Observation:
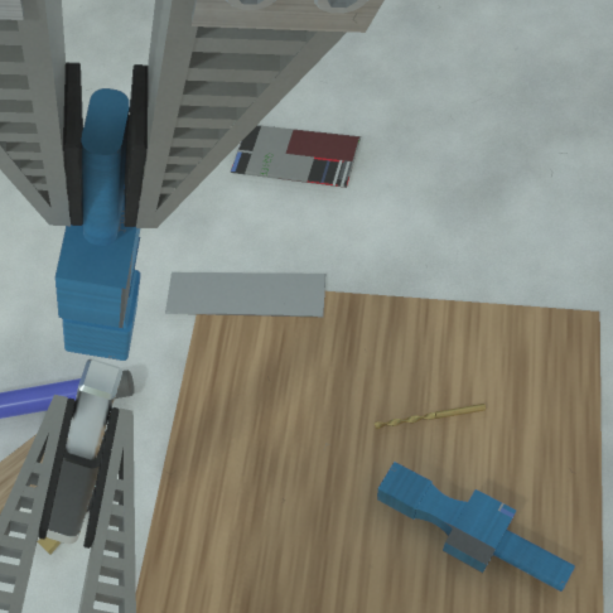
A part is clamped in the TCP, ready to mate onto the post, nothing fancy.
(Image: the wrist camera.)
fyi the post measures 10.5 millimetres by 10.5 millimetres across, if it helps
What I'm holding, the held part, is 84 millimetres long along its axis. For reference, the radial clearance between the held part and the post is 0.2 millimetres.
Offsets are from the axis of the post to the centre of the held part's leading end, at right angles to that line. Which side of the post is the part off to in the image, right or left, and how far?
Left, 3.0 mm

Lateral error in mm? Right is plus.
-3.0 mm

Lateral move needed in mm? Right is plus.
3.0 mm

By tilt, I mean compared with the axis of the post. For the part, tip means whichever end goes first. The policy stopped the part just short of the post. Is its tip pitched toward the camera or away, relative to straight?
Its tip is pitched away from the camera.

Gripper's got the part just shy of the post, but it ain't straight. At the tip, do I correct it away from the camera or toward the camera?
Toward

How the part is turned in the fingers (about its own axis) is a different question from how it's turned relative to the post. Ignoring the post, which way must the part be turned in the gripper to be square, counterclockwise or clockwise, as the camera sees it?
It must be turned counterclockwise in the gripper.

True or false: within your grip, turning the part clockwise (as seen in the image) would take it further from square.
True

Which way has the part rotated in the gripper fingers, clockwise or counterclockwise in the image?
Clockwise

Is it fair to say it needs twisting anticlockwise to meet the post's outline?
No

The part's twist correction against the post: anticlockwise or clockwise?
The twist correction is clockwise.

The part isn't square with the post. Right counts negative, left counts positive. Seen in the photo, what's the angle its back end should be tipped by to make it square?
-4°

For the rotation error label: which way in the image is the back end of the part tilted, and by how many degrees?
Left, 4°
